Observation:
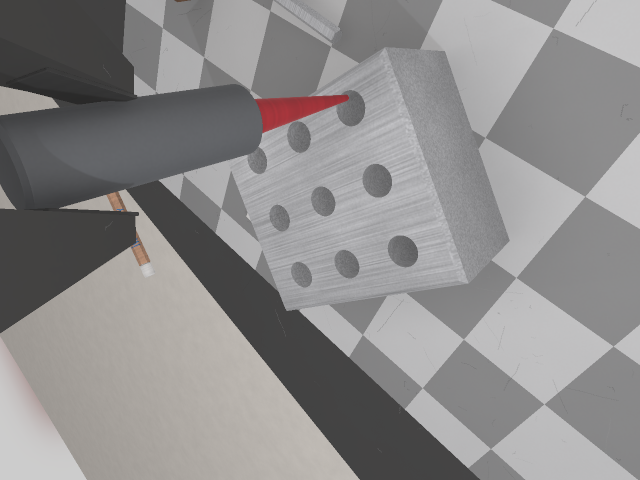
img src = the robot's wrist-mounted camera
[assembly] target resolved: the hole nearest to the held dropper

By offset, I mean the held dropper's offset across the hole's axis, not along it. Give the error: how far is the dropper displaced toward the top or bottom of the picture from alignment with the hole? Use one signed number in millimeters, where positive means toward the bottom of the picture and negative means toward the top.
-3.6 mm

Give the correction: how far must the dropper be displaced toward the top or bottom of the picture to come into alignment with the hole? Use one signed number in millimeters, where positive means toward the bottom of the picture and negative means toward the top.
+3.6 mm

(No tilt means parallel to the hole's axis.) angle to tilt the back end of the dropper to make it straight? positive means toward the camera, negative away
+4°

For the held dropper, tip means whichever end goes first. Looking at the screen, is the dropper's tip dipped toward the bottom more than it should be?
No

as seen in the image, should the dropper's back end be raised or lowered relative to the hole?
it should be raised.

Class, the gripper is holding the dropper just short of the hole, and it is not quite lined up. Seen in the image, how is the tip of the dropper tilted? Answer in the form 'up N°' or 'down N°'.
up 4°
